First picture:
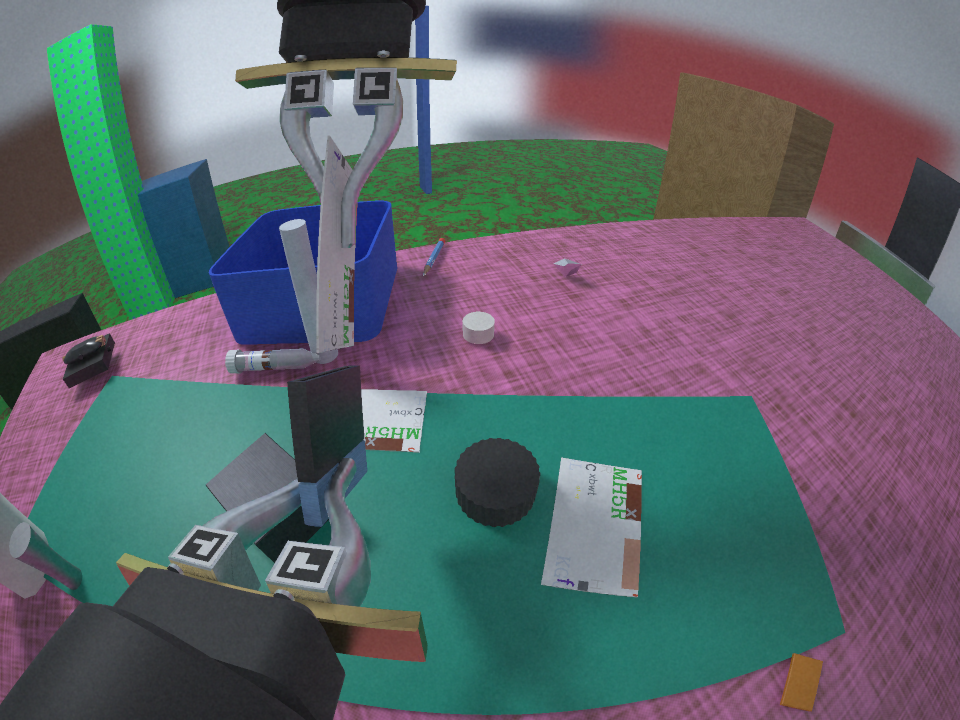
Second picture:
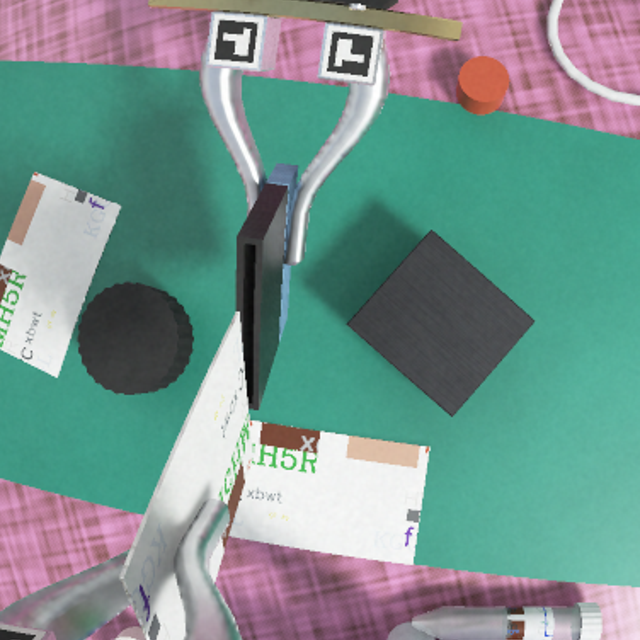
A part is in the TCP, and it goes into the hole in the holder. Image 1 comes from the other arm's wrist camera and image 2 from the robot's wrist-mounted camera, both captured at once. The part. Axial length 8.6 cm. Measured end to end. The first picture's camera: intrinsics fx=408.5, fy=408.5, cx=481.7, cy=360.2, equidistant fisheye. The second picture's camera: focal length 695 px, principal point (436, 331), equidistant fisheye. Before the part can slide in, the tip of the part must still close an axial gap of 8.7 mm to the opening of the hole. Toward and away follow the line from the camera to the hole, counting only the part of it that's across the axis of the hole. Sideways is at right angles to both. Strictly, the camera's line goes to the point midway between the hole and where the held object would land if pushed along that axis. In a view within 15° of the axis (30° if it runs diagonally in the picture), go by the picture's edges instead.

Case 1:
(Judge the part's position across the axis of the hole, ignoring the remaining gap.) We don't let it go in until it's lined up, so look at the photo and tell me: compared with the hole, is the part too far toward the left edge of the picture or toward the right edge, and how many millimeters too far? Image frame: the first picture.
Toward the right edge, 4.2 mm

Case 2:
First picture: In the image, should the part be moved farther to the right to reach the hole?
No

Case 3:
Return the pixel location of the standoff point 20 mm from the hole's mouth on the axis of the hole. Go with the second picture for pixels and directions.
(231, 374)

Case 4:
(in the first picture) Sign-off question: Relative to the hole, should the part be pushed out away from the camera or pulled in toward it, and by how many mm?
In toward the camera, 13.9 mm

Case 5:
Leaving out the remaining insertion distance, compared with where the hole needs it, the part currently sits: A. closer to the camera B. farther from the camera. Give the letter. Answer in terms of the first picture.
B

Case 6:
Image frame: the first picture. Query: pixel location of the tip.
(337, 348)

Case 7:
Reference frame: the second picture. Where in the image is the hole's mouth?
(247, 330)

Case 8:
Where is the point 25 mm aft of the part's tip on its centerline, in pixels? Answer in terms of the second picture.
(222, 449)

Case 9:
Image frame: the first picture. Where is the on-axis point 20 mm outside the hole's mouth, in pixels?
(327, 322)

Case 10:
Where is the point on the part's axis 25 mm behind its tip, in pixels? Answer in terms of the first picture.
(338, 291)

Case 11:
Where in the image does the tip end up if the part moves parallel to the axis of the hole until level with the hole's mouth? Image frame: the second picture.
(251, 370)

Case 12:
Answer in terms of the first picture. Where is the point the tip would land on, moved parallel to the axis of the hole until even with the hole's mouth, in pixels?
(338, 368)

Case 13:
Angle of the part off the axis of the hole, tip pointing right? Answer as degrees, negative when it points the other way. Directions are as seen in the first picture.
-1

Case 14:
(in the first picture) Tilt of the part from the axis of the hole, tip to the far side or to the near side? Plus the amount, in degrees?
1° to the far side

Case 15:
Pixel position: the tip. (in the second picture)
(245, 389)

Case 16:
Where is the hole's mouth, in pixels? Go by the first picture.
(329, 372)

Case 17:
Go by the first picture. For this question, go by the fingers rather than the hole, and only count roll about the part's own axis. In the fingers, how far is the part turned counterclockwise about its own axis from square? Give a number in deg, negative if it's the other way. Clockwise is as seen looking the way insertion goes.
-8

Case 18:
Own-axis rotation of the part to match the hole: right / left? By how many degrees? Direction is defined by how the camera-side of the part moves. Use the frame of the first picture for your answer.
4° left

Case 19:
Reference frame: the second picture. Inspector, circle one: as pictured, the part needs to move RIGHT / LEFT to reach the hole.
Left

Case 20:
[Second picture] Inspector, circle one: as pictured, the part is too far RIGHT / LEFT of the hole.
Right
